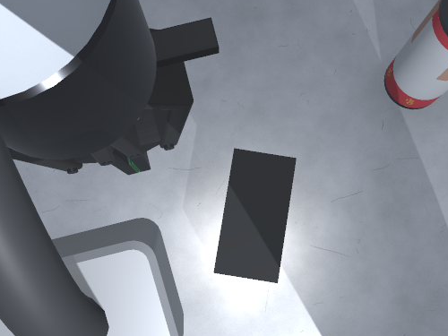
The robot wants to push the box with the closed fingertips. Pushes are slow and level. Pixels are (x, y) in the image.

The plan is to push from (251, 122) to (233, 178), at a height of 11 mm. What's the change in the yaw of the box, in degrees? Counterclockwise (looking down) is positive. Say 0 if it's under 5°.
18

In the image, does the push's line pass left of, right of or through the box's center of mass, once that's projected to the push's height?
Left of it

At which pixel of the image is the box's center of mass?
(253, 219)
